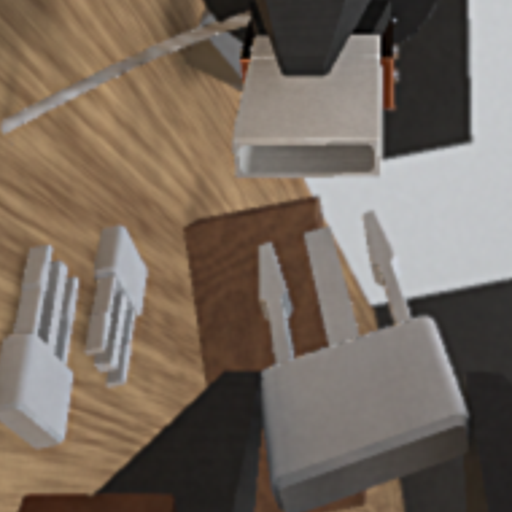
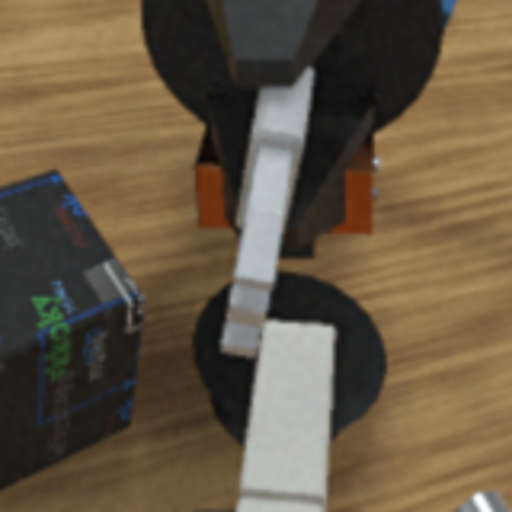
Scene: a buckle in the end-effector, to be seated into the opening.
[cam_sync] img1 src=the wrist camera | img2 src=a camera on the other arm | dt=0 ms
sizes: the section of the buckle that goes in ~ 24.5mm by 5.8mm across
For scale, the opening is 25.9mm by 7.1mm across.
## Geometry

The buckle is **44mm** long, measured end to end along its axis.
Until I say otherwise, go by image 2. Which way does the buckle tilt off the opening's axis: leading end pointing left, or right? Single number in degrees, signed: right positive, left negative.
0

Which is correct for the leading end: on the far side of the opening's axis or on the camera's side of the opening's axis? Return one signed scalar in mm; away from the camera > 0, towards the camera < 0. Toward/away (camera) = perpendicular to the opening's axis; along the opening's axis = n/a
-1.9

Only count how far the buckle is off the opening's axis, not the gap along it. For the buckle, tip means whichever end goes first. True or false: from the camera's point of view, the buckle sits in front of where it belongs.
True

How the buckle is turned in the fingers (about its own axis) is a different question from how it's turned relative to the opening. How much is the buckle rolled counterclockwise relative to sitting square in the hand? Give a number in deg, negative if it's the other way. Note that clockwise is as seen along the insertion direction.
11

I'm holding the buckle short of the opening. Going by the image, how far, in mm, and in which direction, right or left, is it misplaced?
9.1 mm, left

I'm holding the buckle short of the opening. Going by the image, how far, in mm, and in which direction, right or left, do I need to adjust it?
9.1 mm, right

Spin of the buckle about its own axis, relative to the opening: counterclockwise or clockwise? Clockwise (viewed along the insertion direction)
Counterclockwise

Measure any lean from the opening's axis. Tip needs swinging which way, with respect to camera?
Toward the camera.

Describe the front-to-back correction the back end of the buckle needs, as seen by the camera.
Leaning away from the camera

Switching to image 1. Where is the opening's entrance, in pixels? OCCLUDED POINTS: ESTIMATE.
(306, 159)

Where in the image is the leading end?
(319, 239)

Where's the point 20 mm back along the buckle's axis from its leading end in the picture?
(341, 327)

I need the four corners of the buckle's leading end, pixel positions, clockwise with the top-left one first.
(257, 246), (374, 209), (379, 232), (264, 268)

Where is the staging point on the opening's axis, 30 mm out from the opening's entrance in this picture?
(293, 288)

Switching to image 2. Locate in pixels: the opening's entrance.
(297, 394)

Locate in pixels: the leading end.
(246, 318)

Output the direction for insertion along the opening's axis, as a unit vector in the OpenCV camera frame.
[-0.09, 0.45, -0.89]

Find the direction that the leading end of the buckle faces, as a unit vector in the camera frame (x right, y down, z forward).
[-0.12, 0.65, -0.75]

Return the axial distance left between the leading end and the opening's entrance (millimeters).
11.4

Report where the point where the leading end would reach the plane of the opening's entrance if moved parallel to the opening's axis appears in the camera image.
(236, 376)

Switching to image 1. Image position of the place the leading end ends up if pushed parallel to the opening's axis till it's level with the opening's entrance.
(323, 194)
